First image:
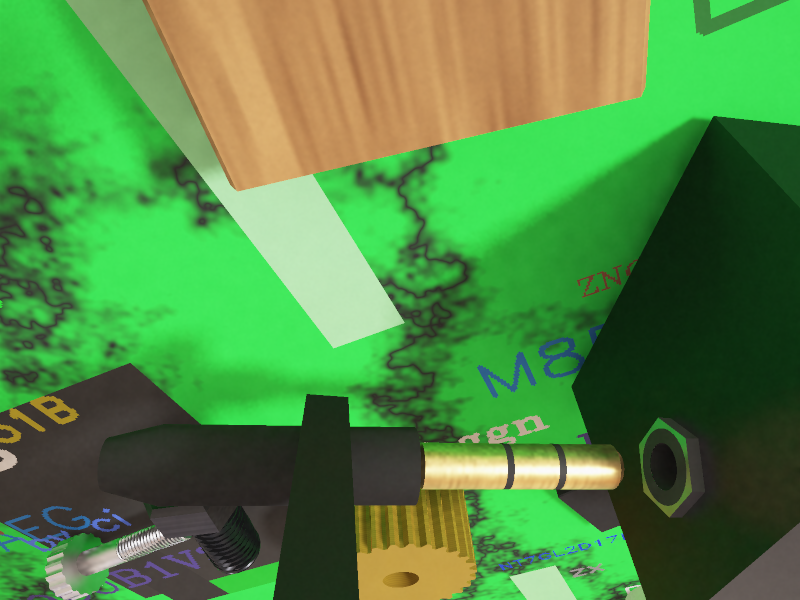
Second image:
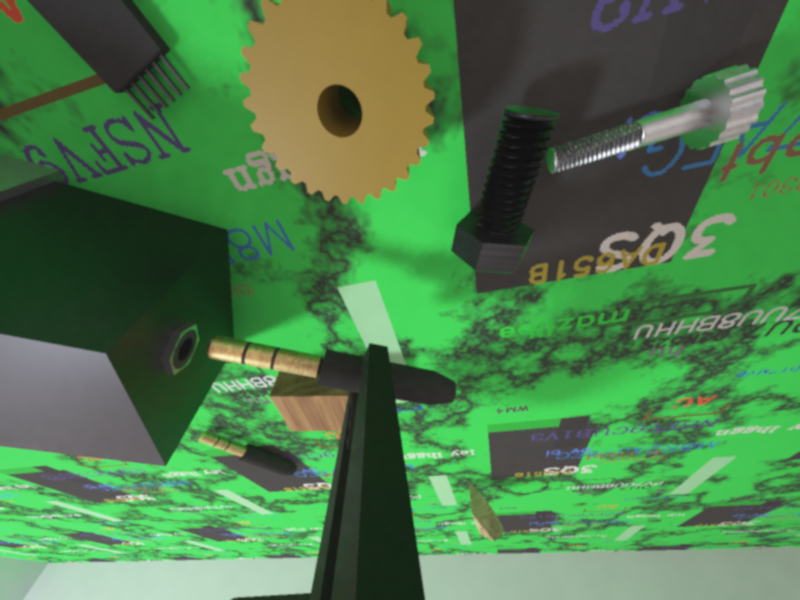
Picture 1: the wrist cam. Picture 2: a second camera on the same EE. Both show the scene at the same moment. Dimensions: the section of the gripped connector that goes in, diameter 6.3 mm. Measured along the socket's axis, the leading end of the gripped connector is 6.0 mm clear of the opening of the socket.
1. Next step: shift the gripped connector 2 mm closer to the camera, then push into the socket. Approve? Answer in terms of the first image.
Yes. It's already straight, so go ahead.
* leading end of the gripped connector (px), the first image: (616, 466)
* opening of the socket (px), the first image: (663, 466)
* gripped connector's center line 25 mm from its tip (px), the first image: (449, 465)
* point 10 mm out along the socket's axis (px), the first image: (598, 465)
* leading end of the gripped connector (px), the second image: (211, 346)
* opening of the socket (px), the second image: (185, 348)
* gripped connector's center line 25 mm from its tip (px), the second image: (304, 363)
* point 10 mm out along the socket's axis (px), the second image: (225, 356)
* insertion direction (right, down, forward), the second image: [-0.95, -0.25, -0.20]
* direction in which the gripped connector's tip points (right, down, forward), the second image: [-0.96, -0.23, -0.18]
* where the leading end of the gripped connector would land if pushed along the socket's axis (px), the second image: (186, 341)
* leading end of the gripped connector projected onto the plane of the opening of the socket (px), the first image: (654, 467)
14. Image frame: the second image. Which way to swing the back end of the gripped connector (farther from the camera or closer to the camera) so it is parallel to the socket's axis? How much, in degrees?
1 deg farther
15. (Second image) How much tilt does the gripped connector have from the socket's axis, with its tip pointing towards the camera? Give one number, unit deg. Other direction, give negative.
-1
